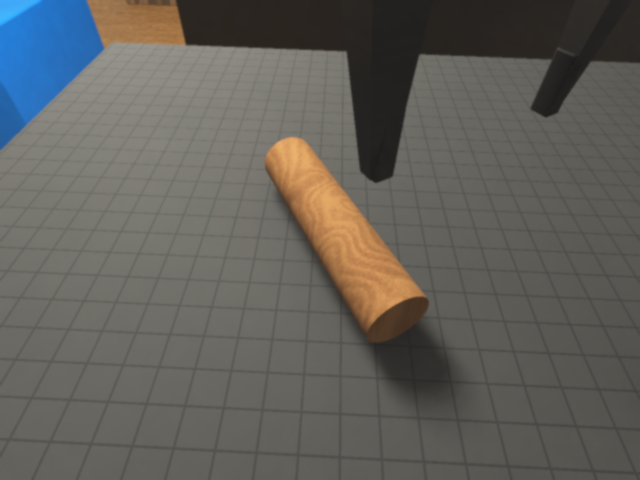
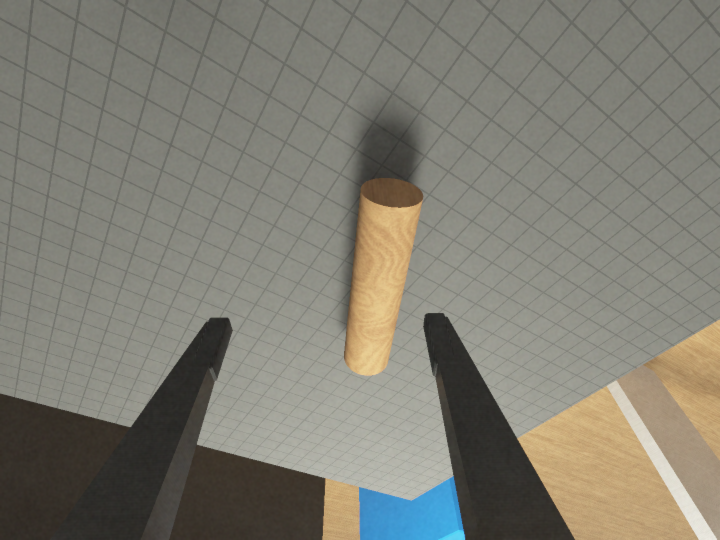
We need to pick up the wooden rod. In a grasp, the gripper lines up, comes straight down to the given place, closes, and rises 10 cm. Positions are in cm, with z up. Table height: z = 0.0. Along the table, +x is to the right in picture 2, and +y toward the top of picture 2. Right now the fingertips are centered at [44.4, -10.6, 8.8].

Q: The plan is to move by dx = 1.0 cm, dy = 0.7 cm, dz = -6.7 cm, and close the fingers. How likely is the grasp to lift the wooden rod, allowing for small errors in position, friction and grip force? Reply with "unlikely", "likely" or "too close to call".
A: too close to call
